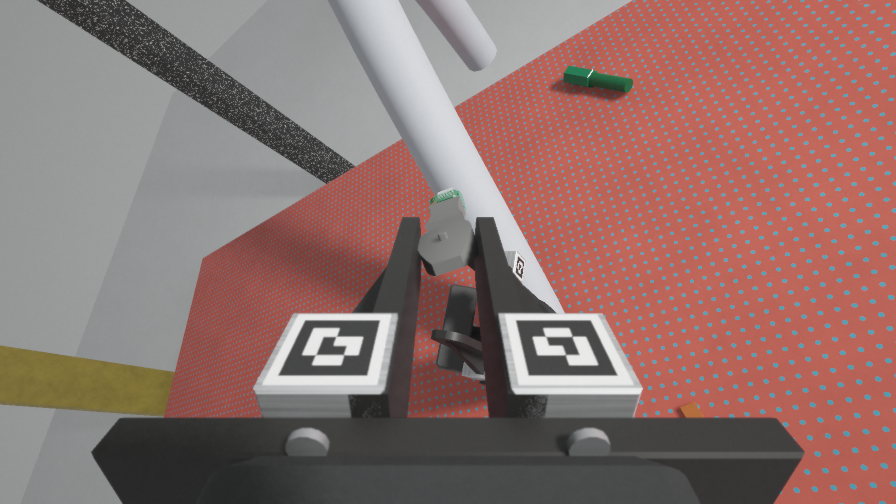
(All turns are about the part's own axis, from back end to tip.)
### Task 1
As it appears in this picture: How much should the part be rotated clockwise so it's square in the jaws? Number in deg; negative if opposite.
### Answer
+19.4

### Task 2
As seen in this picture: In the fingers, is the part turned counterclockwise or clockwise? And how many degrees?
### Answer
counterclockwise, 19.4°

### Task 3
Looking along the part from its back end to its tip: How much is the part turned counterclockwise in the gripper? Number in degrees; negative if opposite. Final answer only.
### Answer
+19.4

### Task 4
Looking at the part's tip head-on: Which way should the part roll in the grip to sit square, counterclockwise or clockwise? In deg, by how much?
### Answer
counterclockwise, 19.4°
